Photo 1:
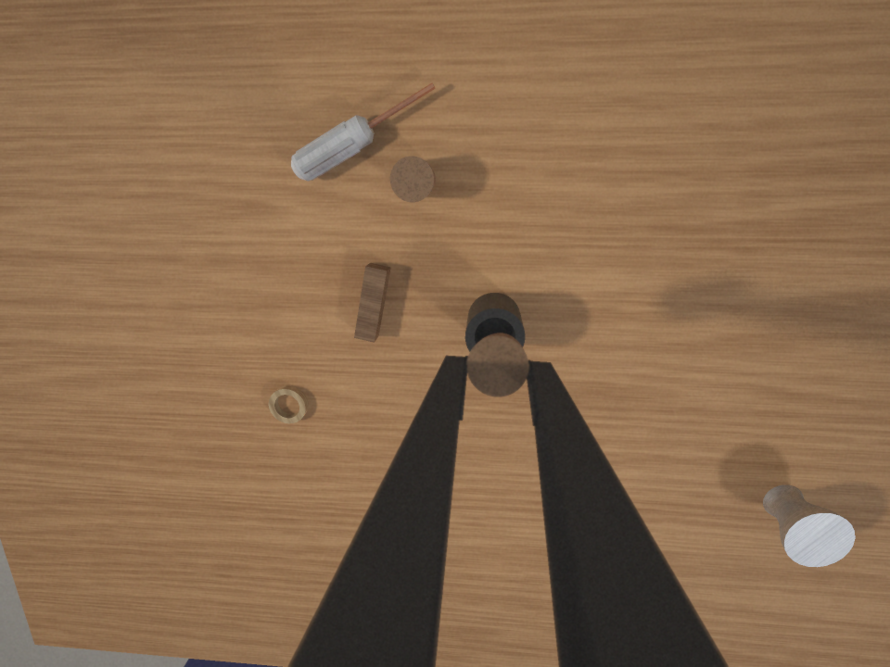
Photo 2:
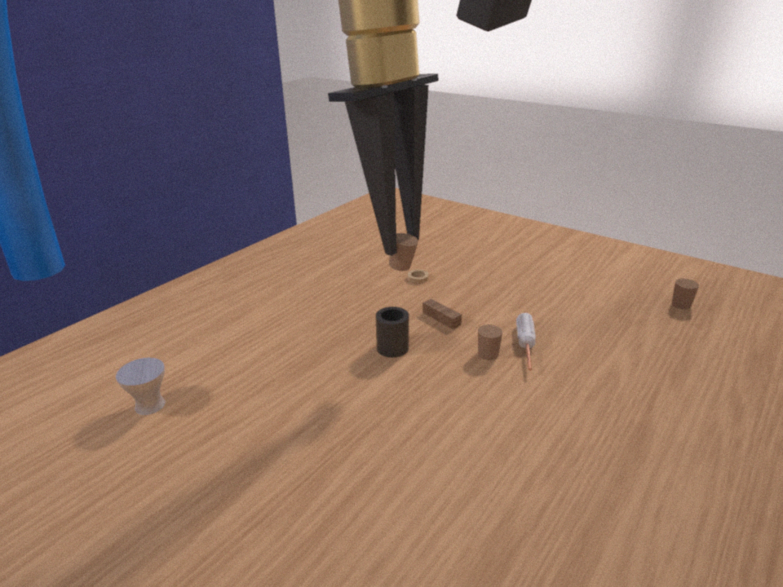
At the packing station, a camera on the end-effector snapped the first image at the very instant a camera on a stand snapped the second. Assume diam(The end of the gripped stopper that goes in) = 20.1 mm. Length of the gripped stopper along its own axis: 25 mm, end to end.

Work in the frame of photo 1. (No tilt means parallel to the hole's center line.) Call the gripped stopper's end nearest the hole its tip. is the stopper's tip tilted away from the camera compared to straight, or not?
yes
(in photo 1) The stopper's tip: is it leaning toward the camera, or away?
away
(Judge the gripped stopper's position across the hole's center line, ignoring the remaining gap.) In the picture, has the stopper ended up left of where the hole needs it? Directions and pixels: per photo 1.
No
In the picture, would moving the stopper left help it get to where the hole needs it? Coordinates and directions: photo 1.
Yes
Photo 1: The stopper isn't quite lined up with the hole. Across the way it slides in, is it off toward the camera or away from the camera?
toward
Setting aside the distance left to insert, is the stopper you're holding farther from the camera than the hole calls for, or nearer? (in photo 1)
Nearer
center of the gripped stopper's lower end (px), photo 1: [499, 355]
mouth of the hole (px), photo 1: [494, 337]
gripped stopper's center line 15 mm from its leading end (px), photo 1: [498, 362]
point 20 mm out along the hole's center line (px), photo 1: [495, 350]
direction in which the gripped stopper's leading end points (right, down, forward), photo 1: [0.15, -0.11, 0.98]
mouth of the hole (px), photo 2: [392, 315]
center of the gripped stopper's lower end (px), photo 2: [399, 265]
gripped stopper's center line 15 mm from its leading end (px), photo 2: [402, 249]
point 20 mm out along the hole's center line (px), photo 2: [391, 295]
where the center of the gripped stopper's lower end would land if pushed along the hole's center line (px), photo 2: [400, 318]
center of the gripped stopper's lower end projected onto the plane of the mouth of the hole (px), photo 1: [497, 319]
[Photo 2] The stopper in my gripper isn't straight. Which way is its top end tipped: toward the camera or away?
Toward the camera.
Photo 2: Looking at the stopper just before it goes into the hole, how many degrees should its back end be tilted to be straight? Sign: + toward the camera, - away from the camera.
-4°
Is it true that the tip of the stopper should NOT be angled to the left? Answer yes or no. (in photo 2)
yes
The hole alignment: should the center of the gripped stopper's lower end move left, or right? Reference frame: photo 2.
left
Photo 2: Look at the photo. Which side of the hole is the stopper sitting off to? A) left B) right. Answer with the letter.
B
